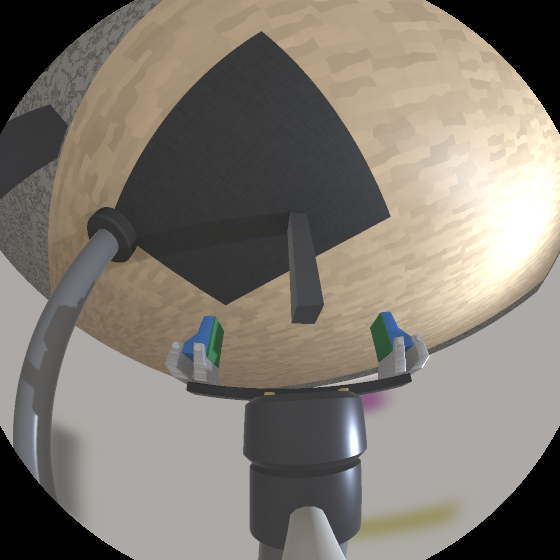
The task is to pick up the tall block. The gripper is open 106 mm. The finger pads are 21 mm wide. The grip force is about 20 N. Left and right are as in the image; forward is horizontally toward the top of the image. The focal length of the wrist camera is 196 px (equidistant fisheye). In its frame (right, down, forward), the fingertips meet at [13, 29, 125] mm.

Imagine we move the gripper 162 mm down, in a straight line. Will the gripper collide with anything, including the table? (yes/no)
yes

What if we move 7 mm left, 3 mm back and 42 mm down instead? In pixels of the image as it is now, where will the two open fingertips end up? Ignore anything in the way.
[222, 280] and [351, 278]

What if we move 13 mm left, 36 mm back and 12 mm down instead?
[218, 332] and [341, 330]

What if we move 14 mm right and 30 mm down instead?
[244, 290] and [379, 287]

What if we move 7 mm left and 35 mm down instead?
[219, 284] and [354, 282]

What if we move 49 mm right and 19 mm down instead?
[292, 301] and [416, 296]

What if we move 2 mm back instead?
[221, 325] and [373, 321]

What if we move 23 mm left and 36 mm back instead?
[205, 343] and [332, 343]

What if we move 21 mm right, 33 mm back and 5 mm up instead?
[255, 350] and [382, 343]
